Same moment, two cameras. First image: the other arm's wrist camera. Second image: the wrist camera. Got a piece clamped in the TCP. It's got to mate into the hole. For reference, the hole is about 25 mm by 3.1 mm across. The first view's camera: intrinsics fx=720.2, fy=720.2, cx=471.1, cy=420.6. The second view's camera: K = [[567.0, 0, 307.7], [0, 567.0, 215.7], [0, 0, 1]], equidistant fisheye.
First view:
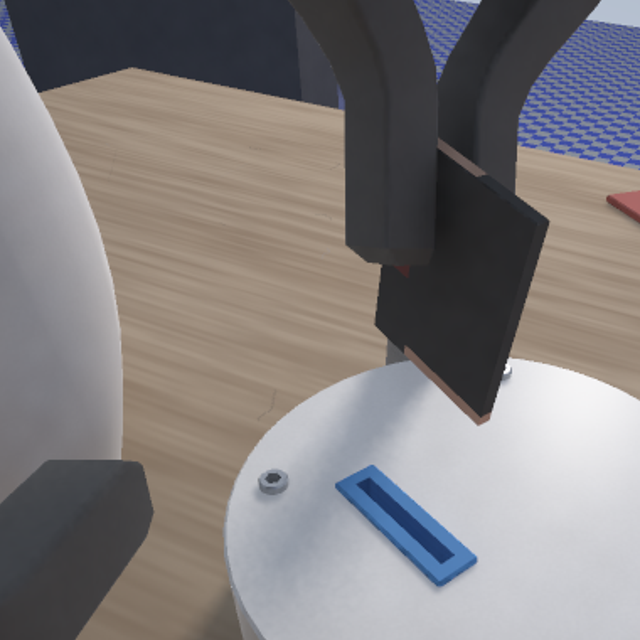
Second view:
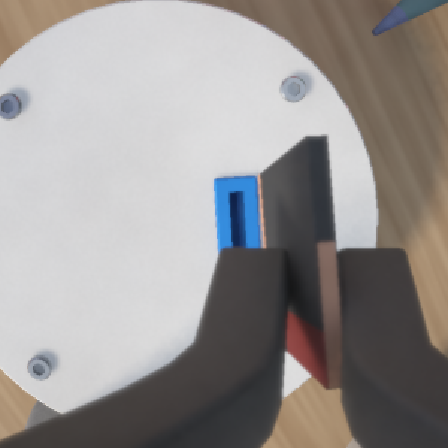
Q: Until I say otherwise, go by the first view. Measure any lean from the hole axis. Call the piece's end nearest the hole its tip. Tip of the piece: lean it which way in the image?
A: Right
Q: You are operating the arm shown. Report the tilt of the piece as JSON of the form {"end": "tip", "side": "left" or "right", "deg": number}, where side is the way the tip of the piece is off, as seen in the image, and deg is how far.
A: {"end": "tip", "side": "left", "deg": 7}
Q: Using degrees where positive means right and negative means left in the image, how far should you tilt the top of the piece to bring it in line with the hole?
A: -7°
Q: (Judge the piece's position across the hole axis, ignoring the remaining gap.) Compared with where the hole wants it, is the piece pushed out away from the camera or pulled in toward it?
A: Pulled in
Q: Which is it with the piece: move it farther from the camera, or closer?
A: Move it farther from the camera, 5.3 mm.
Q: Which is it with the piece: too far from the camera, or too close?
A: Too close to the camera, 5.3 mm.
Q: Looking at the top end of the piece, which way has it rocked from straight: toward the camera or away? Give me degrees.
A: Toward the camera, 8°
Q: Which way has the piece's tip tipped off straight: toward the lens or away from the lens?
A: Away from the lens, by 8°.
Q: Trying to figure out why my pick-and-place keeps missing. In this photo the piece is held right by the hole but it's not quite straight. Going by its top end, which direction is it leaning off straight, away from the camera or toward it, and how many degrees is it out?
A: Toward the camera, 8°
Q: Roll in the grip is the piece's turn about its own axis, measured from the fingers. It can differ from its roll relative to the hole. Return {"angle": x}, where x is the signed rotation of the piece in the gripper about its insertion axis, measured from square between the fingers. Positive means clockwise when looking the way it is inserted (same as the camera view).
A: {"angle": -5}
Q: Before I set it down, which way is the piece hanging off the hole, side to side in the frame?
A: Right
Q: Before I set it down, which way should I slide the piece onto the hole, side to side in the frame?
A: Left
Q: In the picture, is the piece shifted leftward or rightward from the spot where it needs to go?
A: It's shifted rightward.
